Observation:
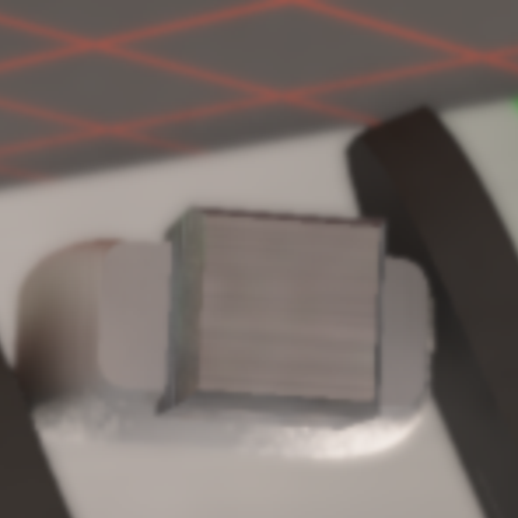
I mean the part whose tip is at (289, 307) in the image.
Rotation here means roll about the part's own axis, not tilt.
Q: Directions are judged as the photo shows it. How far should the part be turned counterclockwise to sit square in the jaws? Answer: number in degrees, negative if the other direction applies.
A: 26
